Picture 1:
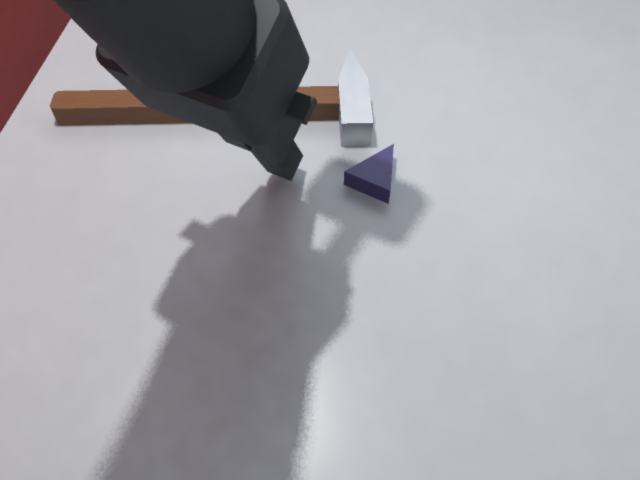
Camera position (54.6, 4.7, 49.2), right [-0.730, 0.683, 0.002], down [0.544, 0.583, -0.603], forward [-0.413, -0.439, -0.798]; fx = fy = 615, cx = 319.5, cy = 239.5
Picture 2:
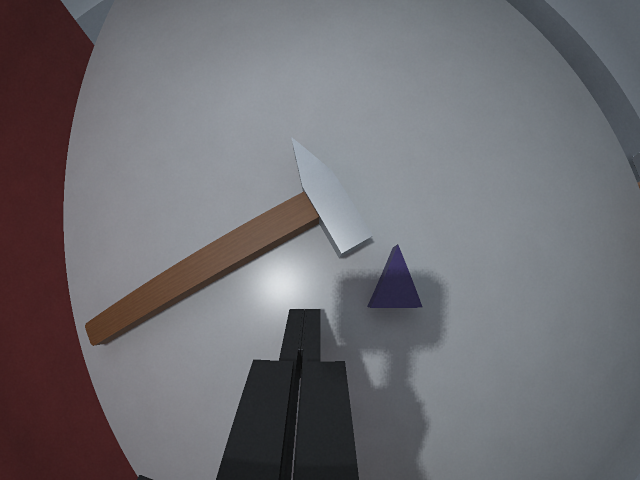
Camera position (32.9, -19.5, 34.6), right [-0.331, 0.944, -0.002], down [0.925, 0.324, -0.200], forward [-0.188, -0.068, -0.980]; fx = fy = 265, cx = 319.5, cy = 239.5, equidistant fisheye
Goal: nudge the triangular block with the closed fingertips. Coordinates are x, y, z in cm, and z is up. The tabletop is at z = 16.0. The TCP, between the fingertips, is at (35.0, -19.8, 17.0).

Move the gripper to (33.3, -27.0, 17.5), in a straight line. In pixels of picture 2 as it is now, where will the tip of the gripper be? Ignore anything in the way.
(215, 259)

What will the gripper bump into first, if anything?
The hammer

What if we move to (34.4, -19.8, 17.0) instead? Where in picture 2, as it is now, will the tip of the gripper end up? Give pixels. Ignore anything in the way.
(308, 313)

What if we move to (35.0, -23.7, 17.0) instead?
(250, 301)
